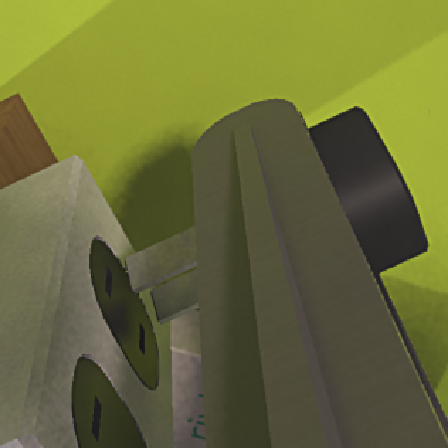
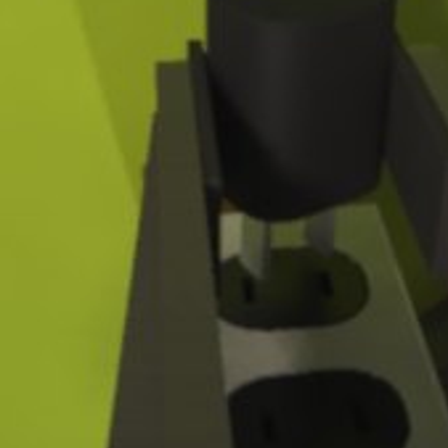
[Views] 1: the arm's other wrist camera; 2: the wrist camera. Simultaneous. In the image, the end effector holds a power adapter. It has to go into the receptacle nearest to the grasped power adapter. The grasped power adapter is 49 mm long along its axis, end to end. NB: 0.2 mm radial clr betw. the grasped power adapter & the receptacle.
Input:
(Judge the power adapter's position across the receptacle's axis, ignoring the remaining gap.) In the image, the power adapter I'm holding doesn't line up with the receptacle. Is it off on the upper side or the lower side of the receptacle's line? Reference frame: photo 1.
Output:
upper
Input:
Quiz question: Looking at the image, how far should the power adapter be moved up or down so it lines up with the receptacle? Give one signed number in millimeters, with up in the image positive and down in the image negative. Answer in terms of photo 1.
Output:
-2 mm
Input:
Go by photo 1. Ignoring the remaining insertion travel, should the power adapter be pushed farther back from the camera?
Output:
No.
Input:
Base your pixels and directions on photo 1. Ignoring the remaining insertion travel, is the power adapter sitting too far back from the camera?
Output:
Yes.
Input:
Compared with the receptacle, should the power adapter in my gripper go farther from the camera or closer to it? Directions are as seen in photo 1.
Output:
It should go closer to the camera.
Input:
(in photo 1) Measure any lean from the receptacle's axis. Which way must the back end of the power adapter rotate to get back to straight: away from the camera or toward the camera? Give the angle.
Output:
Toward the camera, 3.2°
